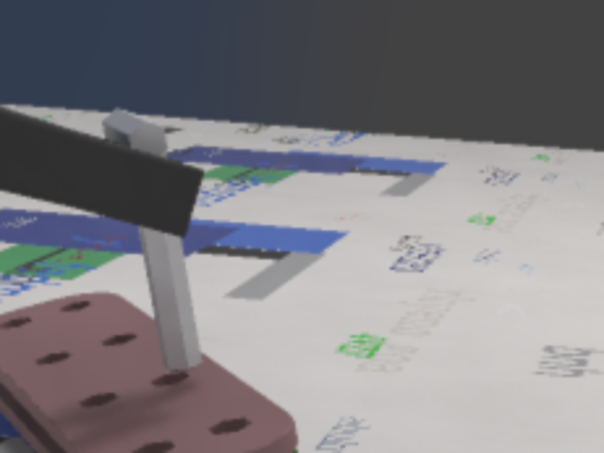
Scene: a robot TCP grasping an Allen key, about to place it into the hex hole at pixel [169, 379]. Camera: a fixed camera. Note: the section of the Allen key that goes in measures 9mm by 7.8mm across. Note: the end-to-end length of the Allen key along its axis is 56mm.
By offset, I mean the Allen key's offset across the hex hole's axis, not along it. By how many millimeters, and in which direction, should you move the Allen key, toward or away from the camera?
8 mm away from the camera
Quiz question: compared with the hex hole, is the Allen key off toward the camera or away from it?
Toward it
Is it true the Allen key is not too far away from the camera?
Yes
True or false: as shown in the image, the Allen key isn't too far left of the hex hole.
True
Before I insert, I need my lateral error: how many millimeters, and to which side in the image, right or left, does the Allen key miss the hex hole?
4 mm, right
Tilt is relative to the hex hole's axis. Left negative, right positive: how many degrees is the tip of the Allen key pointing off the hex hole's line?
-2°
